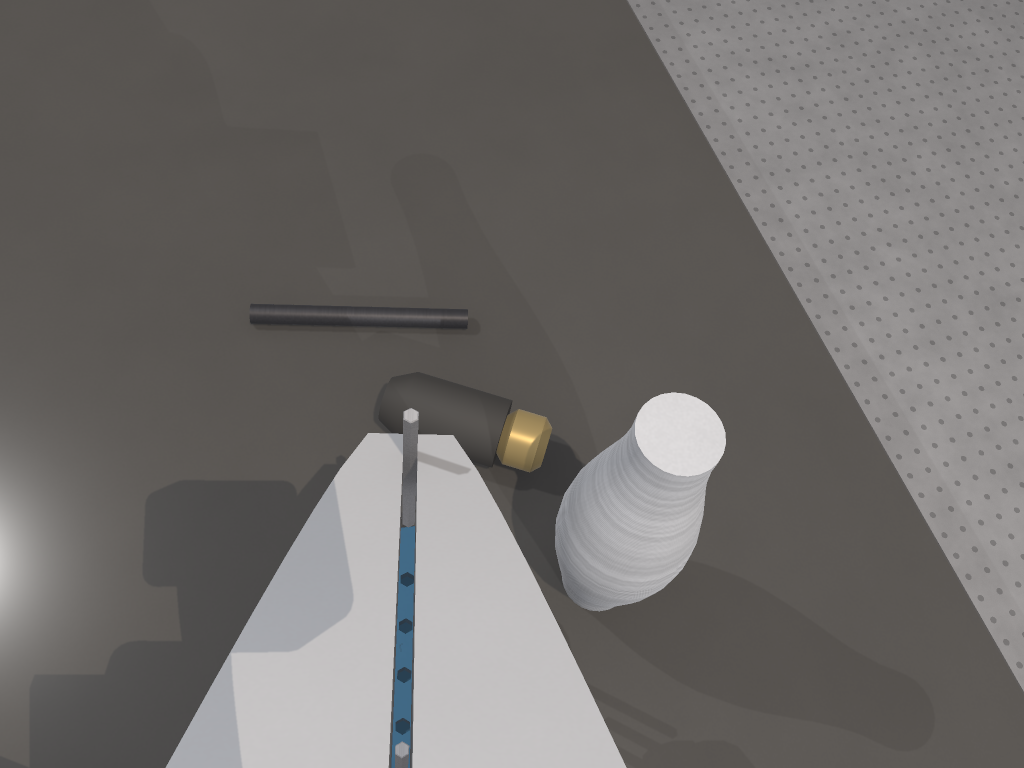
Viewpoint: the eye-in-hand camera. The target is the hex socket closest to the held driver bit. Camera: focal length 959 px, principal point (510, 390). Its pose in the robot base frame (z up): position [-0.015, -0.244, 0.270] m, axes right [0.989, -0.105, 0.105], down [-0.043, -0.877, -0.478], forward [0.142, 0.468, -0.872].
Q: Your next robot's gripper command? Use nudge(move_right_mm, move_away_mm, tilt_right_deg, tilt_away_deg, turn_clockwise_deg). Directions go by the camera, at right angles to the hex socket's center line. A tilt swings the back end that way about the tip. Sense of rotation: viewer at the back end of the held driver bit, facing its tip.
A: nudge(0.1, -0.1, 0, 0, 0)
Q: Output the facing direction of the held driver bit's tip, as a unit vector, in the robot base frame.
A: [0.00, 0.00, -1.00]
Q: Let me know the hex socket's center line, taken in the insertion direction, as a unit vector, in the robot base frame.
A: [0.00, 0.00, -1.00]
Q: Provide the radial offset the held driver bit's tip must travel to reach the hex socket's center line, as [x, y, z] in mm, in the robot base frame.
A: [0.1, -0.2, 0.0]
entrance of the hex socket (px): (407, 579)
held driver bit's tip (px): (408, 521)
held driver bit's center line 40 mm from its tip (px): (410, 440)
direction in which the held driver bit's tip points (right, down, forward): [-0.10, 0.48, 0.87]
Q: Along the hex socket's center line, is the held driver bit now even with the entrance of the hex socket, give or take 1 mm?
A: no
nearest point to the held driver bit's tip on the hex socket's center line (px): (409, 521)
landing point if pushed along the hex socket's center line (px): (406, 578)
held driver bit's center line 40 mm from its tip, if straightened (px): (411, 440)
